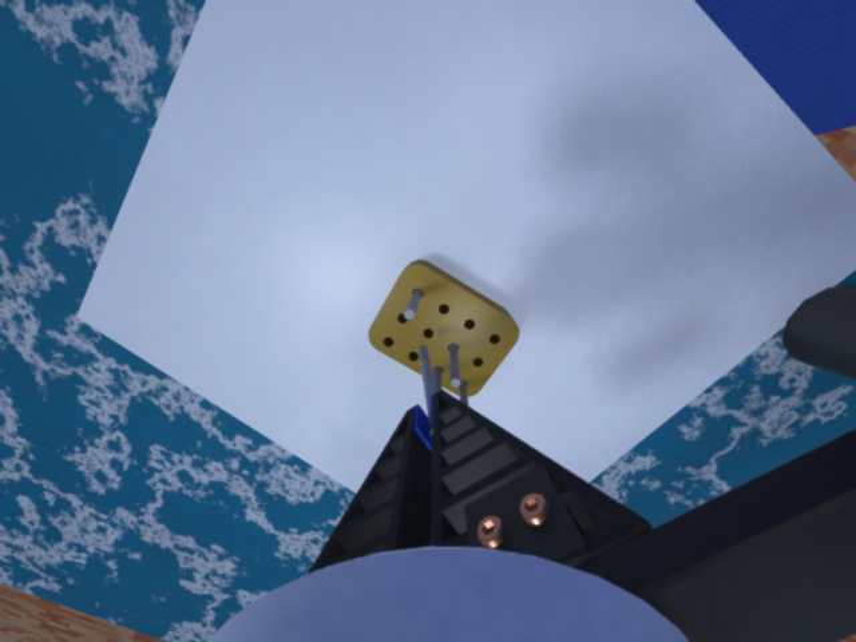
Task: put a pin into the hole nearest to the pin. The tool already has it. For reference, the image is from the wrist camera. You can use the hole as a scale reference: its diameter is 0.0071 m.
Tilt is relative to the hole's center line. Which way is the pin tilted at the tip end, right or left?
Left
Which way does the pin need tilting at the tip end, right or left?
Right
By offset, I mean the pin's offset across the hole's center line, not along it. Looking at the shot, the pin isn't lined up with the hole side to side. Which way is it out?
Left
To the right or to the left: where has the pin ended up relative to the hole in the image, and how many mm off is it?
To the left, 1.6 mm
